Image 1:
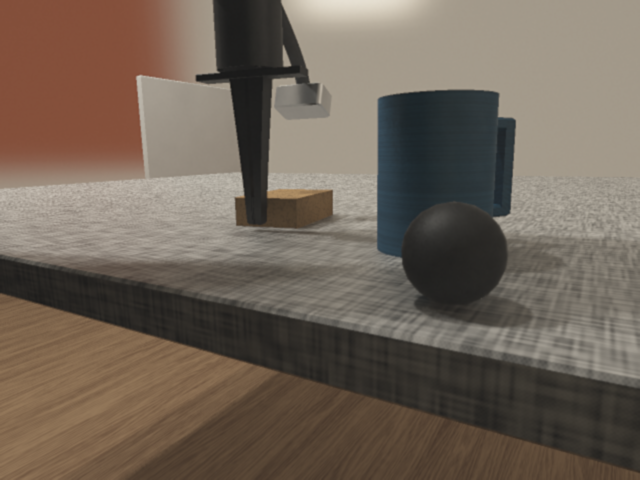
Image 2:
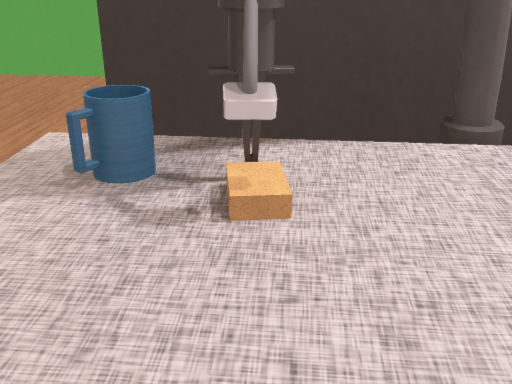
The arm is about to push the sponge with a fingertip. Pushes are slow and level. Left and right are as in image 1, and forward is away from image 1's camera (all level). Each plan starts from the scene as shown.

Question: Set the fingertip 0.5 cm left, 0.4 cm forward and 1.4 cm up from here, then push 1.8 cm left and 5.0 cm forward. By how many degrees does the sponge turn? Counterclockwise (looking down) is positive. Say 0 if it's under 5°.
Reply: -28

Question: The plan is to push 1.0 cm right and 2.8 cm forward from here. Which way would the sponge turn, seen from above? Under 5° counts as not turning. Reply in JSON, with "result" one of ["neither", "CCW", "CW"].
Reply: {"result": "neither"}

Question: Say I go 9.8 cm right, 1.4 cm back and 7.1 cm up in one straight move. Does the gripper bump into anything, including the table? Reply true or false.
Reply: false

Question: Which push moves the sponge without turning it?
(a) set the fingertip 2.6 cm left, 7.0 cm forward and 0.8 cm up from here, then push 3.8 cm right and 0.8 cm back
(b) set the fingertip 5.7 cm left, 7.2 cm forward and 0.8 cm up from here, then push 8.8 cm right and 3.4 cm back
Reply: (a)

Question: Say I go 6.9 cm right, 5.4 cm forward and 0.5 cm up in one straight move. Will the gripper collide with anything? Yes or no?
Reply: Yes

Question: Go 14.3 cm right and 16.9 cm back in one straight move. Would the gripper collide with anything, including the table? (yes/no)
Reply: yes

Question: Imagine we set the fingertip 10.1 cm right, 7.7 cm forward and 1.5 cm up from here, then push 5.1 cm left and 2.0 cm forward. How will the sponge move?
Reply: It slides, and turns counterclockwise by about 20° (seen from above).

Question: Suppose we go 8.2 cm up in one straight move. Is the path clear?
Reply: Yes

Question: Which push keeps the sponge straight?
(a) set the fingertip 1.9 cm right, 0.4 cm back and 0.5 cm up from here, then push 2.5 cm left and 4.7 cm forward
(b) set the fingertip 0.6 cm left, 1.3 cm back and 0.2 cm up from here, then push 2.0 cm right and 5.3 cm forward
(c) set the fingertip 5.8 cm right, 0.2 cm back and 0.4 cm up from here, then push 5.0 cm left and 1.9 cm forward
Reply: (b)

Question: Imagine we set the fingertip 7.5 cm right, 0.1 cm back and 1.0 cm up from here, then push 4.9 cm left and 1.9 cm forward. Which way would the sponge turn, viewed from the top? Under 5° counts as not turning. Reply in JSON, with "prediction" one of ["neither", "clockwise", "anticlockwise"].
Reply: {"prediction": "clockwise"}

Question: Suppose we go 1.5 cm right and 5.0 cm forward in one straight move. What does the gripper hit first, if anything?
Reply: The sponge

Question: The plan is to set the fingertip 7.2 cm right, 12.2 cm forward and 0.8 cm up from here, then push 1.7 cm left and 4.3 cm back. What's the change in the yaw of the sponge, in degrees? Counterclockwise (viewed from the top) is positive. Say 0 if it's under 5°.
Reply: -9
